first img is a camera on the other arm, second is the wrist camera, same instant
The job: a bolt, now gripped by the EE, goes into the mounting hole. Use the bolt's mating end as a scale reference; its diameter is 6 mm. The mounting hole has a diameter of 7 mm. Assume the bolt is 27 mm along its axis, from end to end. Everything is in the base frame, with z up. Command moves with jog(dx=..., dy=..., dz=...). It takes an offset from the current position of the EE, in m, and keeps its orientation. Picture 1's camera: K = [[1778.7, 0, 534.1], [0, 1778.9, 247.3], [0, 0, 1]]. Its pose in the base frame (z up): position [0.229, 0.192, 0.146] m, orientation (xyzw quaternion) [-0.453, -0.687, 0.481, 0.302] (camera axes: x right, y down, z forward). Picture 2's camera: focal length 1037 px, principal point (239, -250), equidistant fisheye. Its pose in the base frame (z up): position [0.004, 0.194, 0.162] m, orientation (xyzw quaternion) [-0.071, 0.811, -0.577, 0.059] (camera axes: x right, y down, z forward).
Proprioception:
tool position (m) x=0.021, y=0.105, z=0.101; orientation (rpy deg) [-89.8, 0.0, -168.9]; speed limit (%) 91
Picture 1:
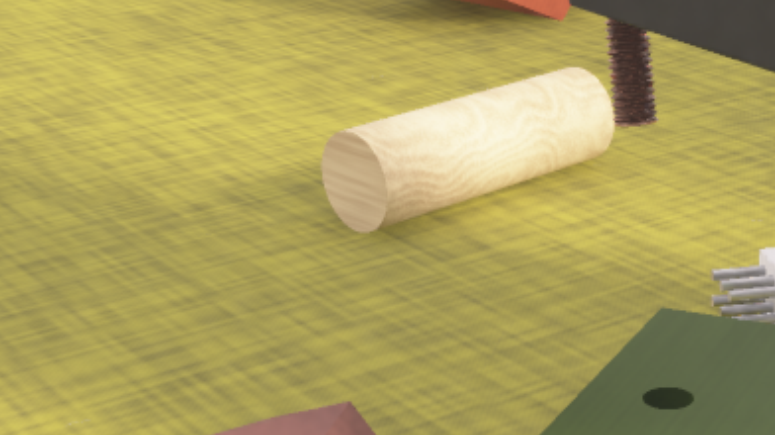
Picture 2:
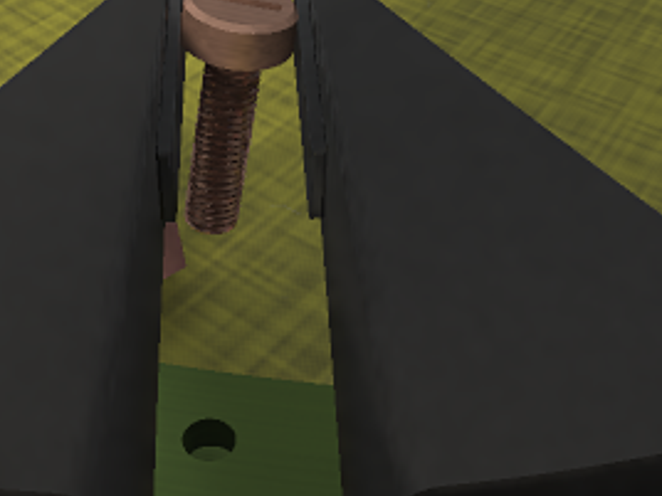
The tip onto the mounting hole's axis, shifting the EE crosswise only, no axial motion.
jog(dx=0.000, dy=0.005, dz=0.000)
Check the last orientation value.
[-89.8, 0.0, -168.9]
